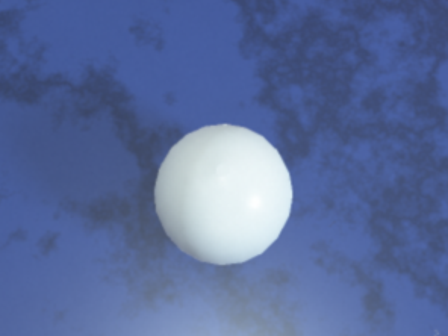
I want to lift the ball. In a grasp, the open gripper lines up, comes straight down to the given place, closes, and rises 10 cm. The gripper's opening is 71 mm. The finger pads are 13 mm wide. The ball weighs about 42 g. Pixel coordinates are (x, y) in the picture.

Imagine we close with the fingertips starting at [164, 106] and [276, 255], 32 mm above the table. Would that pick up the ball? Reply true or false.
true
